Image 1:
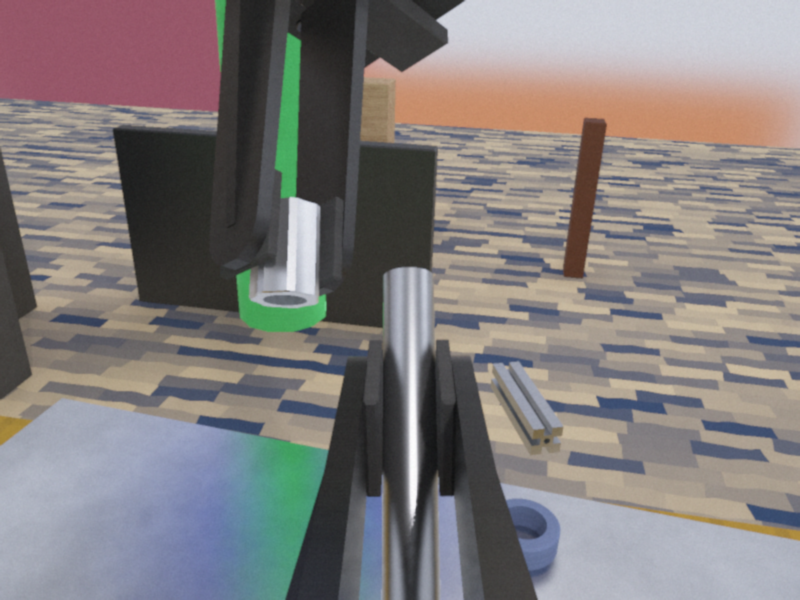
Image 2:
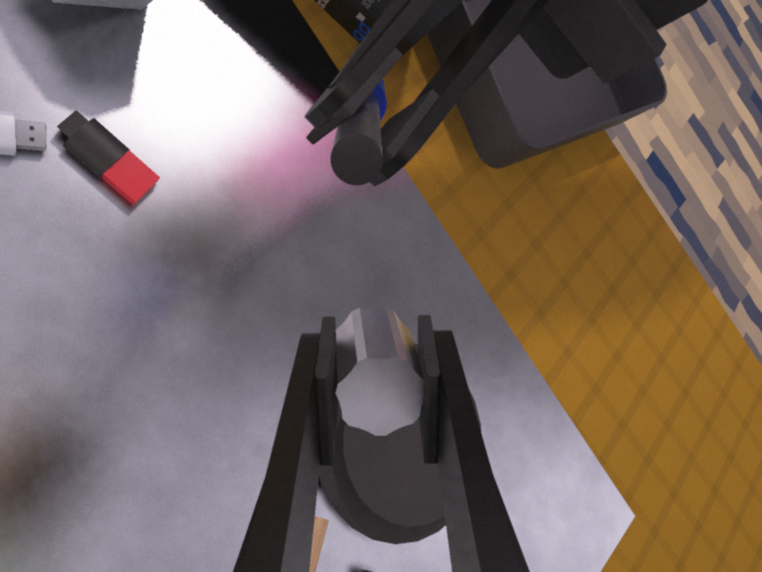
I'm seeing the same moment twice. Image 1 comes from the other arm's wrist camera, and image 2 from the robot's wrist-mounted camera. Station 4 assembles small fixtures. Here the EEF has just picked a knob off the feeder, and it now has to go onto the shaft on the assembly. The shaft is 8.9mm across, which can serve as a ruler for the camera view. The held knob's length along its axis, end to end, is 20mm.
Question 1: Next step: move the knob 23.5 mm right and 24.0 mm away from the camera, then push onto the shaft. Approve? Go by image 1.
Not yet. That move goes the wrong way. Swing the knob's tail end 5.7 degrees away from the camera, pivoting on its leading end. Shift the knob 23.5 mm right and 24.0 mm towards the camera. Then push it straight on.
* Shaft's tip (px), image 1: (408,276)
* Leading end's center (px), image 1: (285,300)
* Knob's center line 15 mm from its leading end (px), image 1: (287,232)
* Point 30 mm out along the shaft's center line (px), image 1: (407,132)
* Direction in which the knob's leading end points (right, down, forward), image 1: [0.01, 0.97, -0.24]
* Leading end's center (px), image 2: (372,341)
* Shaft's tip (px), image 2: (356,160)
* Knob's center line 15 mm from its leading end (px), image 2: (378,380)
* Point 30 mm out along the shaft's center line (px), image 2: (351,216)
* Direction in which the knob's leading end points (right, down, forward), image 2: [-0.09, -0.36, 0.93]
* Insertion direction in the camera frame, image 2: [-0.01, -0.42, 0.91]
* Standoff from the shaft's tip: 3.5 mm
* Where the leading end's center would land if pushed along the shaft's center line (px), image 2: (372,331)
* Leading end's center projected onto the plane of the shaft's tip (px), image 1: (284,316)
